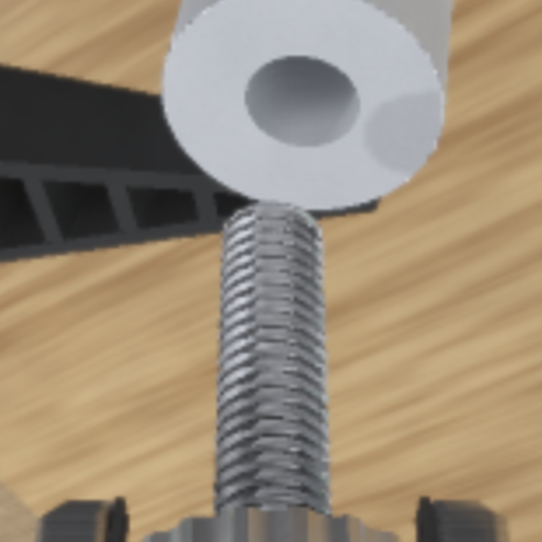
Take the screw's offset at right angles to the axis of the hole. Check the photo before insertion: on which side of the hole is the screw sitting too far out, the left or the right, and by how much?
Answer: The left, 0.8 mm
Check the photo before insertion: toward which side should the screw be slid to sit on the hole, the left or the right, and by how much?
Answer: The right, 0.8 mm
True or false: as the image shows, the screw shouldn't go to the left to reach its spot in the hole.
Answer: True
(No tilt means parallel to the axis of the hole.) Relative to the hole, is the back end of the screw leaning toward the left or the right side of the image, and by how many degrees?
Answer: Toward the right side, 7 degrees
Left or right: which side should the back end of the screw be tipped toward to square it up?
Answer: Left
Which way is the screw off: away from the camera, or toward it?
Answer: away
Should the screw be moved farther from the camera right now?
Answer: No
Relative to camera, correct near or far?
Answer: Near
